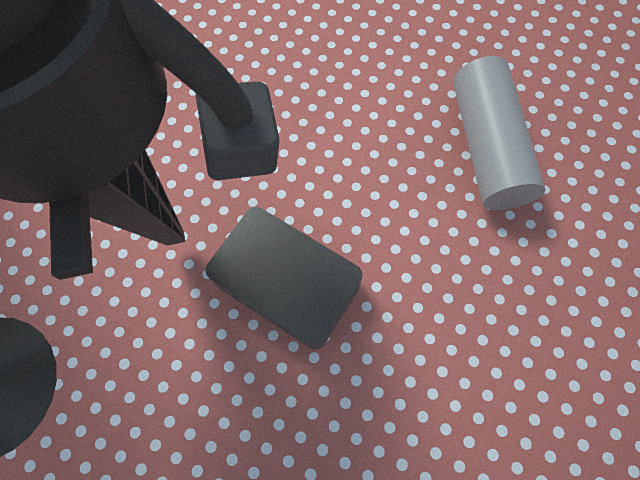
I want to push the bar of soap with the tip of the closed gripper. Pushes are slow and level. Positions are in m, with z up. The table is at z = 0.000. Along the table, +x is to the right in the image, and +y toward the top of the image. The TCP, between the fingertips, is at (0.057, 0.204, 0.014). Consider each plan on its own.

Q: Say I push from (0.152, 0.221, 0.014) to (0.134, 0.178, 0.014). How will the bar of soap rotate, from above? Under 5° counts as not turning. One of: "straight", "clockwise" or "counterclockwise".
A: clockwise

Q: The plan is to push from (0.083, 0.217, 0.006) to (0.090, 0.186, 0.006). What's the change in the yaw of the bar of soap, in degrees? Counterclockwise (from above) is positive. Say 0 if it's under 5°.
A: 19

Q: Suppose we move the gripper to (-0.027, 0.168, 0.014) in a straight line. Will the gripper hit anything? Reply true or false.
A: false

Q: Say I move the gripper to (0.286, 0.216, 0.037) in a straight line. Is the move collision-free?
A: No

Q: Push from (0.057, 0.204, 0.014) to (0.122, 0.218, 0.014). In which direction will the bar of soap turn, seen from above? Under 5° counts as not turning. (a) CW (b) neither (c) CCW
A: a

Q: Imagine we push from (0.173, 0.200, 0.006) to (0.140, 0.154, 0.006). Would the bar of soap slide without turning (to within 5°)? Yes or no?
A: No

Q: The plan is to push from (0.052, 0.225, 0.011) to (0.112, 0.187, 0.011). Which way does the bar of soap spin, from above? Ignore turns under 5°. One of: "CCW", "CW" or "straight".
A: straight

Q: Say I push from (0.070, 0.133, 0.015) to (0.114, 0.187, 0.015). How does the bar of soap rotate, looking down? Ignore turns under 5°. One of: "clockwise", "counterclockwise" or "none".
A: clockwise

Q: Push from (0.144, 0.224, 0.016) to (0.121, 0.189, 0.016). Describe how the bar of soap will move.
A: It slides, and turns counterclockwise by about 15° (seen from above).

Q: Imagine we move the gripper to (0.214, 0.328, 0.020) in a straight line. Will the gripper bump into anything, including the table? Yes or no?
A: No
